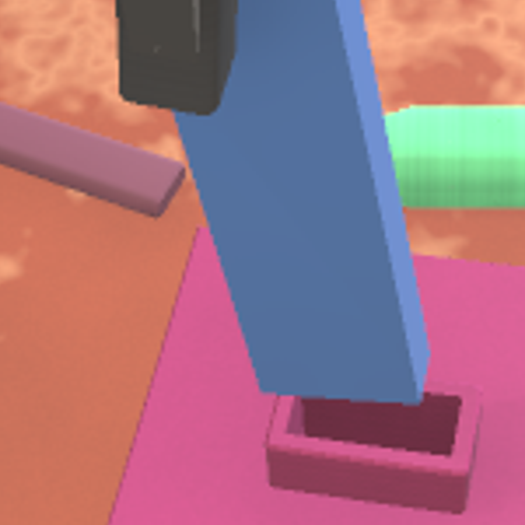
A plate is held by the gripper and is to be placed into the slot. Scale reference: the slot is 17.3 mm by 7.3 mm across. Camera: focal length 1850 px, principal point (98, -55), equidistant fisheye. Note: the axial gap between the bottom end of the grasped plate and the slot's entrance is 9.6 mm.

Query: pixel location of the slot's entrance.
(374, 415)
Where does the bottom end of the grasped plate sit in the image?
(345, 375)
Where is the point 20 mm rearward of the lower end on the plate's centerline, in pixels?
(313, 247)
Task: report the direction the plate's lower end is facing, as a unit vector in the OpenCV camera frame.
[0.24, 0.75, 0.62]
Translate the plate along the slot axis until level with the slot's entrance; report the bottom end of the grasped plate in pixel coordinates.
(348, 425)
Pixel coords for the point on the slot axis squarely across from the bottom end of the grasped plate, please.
(373, 365)
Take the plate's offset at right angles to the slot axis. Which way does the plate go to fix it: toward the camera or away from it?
Away from the camera, 1.1 mm.
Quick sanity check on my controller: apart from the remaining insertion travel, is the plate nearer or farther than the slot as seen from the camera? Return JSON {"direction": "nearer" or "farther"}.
{"direction": "nearer"}
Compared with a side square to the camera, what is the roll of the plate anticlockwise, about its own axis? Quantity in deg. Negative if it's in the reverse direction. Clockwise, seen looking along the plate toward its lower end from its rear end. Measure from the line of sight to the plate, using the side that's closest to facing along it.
-22
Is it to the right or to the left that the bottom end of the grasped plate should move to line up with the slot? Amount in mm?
2.7 mm right
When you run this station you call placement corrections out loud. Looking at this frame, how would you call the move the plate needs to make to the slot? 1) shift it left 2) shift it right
2
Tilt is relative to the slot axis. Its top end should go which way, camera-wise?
Toward the camera.
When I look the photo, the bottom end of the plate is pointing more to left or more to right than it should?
right
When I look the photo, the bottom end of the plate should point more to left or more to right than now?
left
